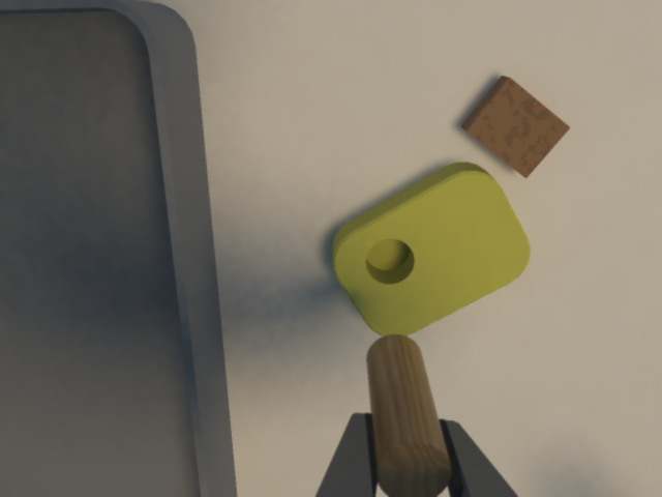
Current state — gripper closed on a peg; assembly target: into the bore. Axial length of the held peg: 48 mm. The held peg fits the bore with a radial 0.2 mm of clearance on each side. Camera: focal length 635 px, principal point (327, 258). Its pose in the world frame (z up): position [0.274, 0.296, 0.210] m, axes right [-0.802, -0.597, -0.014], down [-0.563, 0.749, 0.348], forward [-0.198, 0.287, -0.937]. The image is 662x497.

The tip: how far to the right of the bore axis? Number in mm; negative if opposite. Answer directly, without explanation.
-4.4
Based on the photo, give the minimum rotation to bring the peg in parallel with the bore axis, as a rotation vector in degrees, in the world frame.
[0, 0, 0]
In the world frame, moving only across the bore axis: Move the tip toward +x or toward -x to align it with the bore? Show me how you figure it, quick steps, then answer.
Move to the right ≈ 4.4 mm, along [-0.66, -0.75, 0.00]
Move further from the camera ≈ -13.6 mm, along [-0.75, 0.66, 0.00]
x: 4.4 × -0.66 + -13.6 × -0.75 = 7.3 mm
So: +x
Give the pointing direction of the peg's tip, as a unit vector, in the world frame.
[0.00, 0.00, -1.00]
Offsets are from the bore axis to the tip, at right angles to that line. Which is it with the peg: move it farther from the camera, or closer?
Move it closer to the camera, 13.6 mm.
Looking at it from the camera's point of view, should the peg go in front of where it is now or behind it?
front
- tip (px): (394, 359)
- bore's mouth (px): (390, 261)
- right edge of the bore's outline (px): (414, 257)
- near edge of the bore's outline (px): (385, 239)
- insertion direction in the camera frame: [0.01, -0.35, 0.94]
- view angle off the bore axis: 21 deg
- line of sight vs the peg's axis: 30 deg
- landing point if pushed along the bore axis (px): (384, 301)
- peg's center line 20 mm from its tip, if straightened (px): (401, 399)
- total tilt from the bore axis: 0 deg
